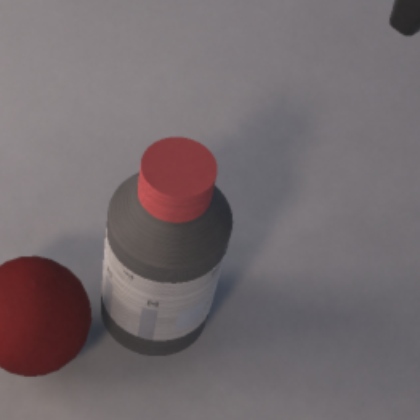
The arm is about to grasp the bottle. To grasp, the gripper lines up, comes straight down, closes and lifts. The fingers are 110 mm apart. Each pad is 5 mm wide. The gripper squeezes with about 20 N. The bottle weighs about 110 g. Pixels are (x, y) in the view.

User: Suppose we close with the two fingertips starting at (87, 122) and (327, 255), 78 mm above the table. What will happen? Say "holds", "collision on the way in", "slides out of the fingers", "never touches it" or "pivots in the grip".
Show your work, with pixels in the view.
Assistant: Way in: clear.
The fingers overlap it by 25 mm from their tips.
They meet a corner or a slope.
That's too steep for friction to hold.
Answer: slides out of the fingers
